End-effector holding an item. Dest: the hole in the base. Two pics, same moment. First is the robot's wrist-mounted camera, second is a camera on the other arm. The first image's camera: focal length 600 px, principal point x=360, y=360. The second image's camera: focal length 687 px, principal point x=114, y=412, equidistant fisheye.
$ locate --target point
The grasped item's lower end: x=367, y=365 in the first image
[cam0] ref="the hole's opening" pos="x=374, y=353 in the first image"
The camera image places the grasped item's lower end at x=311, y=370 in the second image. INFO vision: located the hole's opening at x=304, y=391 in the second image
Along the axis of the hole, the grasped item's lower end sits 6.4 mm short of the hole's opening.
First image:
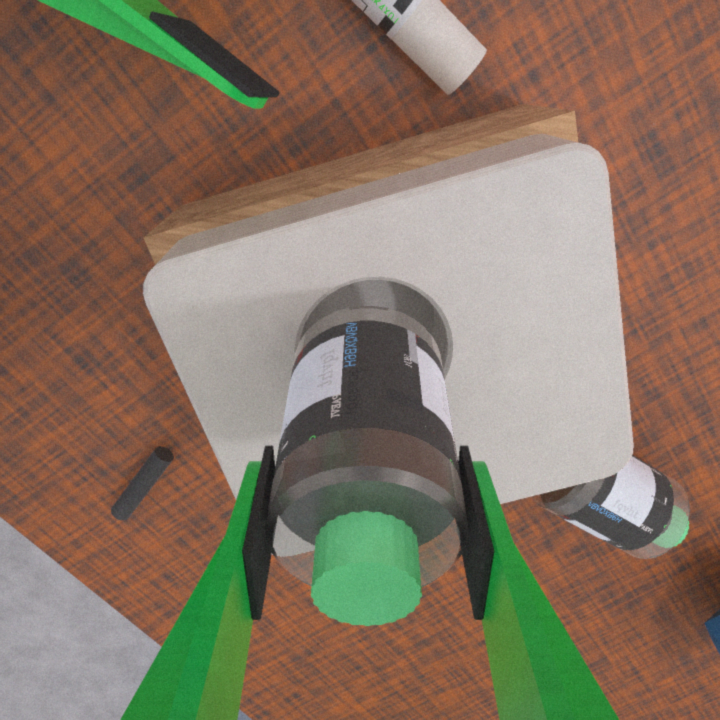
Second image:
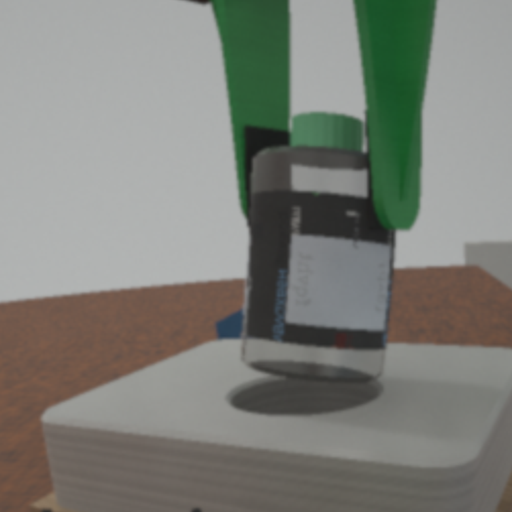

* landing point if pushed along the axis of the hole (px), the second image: x=312, y=391
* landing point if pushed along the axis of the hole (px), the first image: x=366, y=356
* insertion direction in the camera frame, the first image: [-0.05, -0.42, 0.90]
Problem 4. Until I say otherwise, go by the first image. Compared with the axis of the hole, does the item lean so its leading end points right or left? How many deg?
right, 5°
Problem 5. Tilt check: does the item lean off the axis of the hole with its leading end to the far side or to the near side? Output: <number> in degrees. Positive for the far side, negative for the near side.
-10
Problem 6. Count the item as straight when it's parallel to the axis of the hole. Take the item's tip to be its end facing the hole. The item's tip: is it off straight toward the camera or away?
Toward, by 10°.
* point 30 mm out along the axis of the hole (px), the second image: x=296, y=294
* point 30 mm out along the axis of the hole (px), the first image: x=382, y=399
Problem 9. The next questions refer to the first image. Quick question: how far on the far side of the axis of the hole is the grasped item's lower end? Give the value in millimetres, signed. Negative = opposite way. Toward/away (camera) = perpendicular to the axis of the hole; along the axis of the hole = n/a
+0.7
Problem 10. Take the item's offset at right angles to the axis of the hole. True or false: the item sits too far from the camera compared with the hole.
True
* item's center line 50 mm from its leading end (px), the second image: x=324, y=206
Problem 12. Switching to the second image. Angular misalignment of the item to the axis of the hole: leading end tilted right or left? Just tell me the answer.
left
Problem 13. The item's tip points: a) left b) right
a
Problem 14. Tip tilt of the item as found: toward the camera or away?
As found, the tip is tilted 6° toward the camera.
